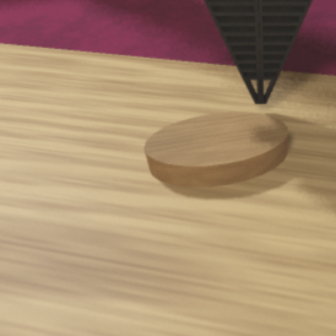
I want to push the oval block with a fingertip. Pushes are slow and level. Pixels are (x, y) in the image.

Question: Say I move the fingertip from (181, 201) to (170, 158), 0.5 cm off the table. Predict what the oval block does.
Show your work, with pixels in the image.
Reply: In the image, it goes mostly up.
The center of mass is at (219, 147).
The push's line passes left of the center of mass.
Pushing up, left of the center of mass, turns it clockwise.
Answer: It slides, and turns clockwise by about 25° (seen from above).
